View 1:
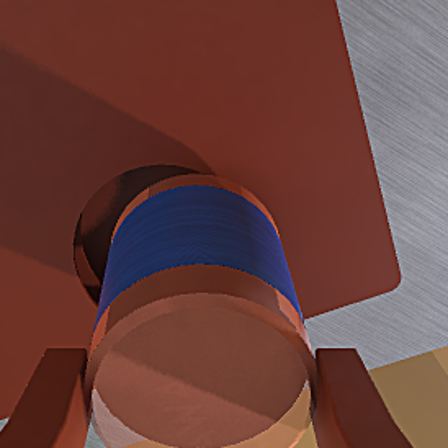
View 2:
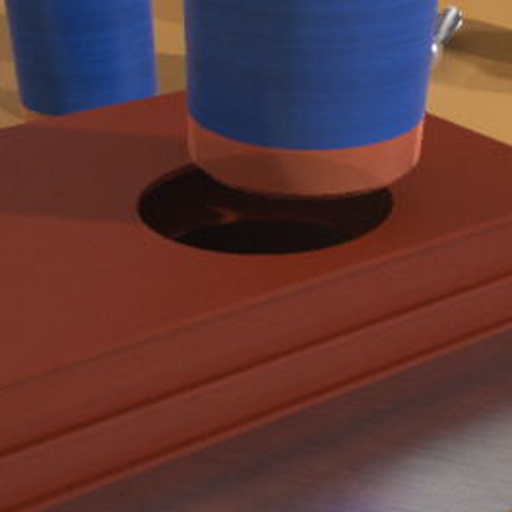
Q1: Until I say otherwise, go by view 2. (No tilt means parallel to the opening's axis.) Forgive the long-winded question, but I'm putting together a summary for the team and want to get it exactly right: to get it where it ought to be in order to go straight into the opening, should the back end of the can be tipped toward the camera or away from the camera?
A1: Away

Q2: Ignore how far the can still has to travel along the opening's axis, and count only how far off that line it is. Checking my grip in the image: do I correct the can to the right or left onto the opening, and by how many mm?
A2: Left, 8.1 mm

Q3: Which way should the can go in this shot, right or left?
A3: It should go left.

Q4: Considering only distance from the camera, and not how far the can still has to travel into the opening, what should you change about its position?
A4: Move it closer to the camera

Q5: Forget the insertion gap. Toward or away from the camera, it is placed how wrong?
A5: Too far away from the camera
